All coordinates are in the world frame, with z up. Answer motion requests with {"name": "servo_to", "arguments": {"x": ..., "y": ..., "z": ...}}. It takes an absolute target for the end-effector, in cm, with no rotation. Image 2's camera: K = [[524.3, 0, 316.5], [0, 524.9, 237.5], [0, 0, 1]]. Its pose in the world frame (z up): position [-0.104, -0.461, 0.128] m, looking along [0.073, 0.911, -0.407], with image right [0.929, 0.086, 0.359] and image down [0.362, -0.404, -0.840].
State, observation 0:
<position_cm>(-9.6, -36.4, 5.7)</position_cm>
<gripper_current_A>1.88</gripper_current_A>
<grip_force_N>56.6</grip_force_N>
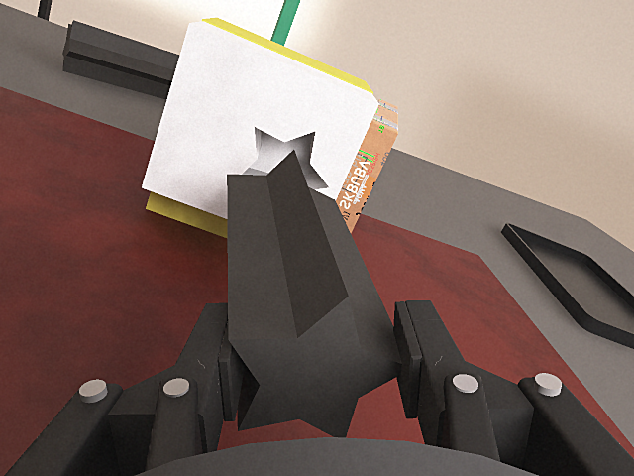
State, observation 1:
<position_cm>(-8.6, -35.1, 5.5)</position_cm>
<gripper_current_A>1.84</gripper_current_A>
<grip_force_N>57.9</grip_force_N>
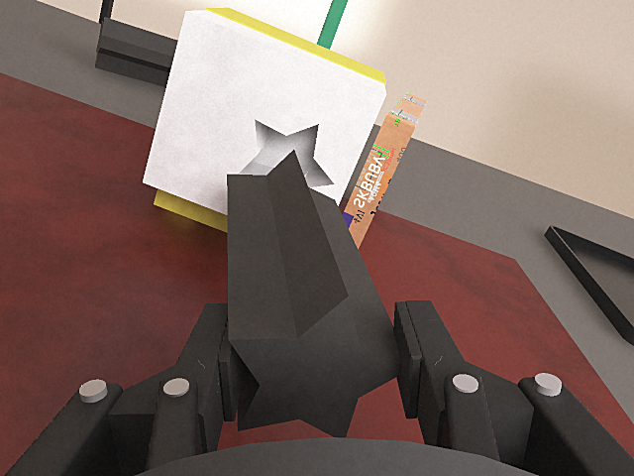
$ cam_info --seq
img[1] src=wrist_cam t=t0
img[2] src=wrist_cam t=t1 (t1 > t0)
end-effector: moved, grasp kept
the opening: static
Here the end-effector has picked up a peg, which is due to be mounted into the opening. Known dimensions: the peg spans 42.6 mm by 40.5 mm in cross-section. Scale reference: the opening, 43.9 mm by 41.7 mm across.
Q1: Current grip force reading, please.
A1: 57.9 N

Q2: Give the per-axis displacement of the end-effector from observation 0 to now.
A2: (1.0, 1.3, -0.2)

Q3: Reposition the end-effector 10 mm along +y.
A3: {"name": "servo_to", "arguments": {"x": -8.6, "y": -34.1, "z": 5.5}}
